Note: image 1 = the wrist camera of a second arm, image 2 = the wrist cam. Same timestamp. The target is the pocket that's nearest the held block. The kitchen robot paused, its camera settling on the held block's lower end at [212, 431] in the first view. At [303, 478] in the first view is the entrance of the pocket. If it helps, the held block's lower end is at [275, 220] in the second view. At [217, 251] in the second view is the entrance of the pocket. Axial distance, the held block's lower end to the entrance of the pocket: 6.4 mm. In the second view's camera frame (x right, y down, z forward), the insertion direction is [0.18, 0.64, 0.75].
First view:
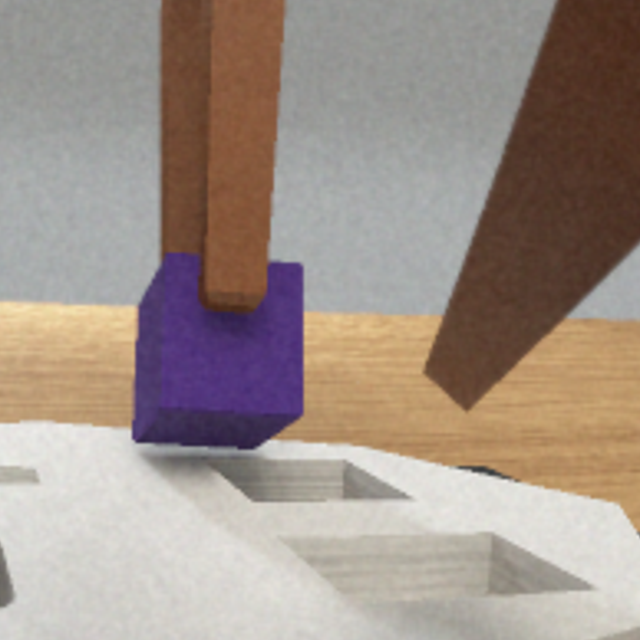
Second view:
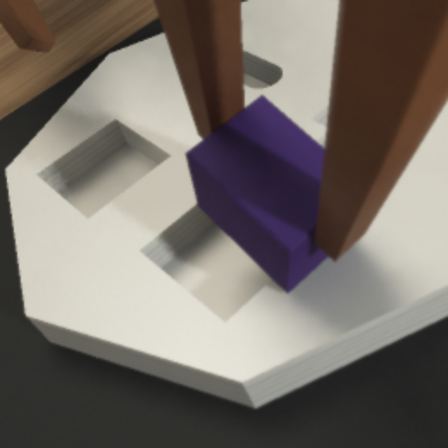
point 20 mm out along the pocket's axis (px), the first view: [309, 364]
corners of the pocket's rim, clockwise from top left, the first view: [201, 458], [344, 459], [417, 500], [252, 501]
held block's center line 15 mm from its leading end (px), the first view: [214, 350]
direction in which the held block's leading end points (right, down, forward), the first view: [-0.01, 0.95, -0.33]
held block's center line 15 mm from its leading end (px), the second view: [275, 193]
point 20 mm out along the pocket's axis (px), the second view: [196, 202]
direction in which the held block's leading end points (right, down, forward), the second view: [-0.03, 0.43, 0.90]
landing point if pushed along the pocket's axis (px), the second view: [279, 236]
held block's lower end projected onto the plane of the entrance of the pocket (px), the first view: [210, 467]
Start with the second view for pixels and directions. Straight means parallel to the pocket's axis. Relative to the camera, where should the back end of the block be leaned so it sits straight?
Away from the camera
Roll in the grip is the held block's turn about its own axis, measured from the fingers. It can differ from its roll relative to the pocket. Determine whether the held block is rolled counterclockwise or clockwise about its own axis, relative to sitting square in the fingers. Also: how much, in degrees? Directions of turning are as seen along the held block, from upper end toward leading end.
0°
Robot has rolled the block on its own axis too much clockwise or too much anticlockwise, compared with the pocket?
clockwise
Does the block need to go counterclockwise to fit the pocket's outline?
Yes
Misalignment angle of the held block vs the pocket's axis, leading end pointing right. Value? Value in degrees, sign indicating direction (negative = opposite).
-6
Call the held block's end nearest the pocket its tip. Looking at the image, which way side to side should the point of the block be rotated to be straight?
Right
